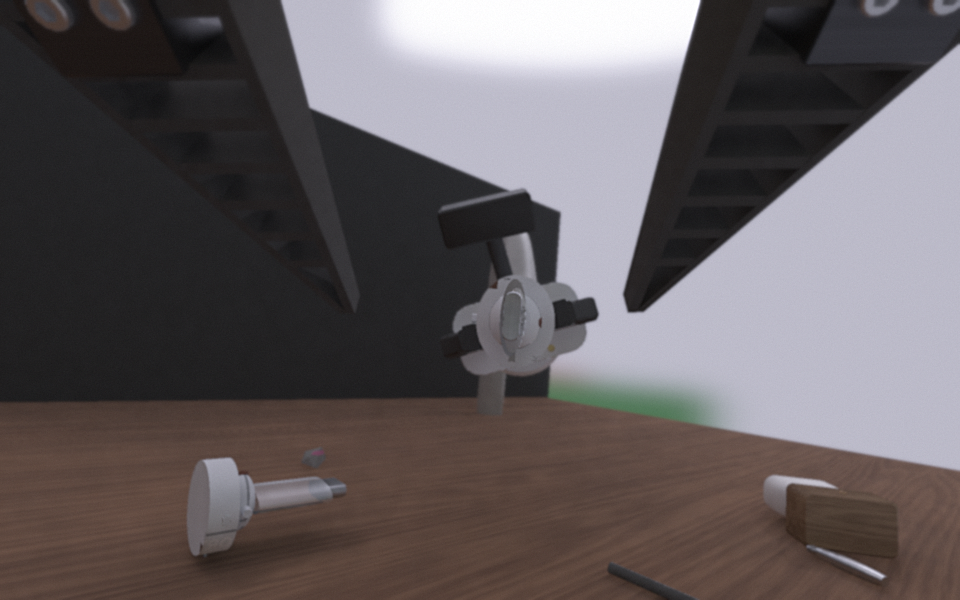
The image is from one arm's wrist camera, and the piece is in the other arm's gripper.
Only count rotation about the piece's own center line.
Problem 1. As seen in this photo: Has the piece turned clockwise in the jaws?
Yes

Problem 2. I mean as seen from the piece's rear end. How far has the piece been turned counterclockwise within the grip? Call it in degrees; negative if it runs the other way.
20

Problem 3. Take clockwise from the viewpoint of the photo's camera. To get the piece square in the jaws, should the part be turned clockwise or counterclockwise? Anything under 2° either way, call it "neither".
Counterclockwise
